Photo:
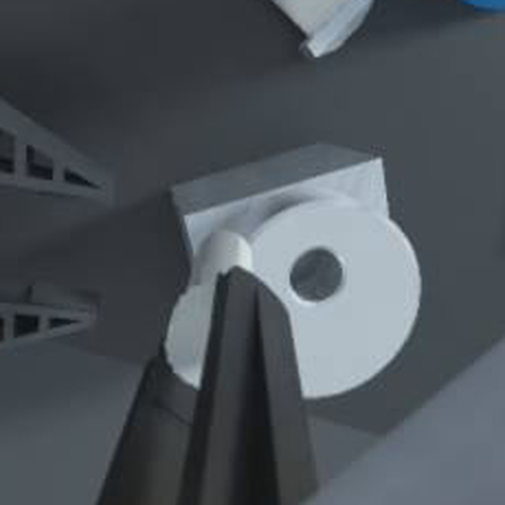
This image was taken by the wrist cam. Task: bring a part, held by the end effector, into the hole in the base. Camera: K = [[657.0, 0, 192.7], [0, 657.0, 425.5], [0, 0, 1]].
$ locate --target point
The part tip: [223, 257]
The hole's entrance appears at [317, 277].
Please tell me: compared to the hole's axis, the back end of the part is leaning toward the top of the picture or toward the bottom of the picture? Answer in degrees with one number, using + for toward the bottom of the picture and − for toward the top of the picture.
5.6
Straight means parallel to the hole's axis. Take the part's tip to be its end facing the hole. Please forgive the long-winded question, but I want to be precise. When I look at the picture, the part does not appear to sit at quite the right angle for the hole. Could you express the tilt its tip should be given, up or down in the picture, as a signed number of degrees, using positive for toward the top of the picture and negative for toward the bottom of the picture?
-5.6°
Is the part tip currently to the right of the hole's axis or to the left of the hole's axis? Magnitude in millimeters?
29.7 mm left
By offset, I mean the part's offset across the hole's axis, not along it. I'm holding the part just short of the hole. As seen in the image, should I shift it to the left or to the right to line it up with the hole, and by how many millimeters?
To the right, 29.7 mm
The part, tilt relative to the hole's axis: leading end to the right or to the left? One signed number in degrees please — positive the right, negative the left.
9.9
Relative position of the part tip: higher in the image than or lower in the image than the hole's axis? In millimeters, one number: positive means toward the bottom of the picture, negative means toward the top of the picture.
-9.2
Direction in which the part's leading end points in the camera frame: [0.08, -0.54, 0.84]
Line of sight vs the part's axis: 18.2 deg
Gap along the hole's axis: 11.8 mm
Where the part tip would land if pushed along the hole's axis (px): [218, 247]
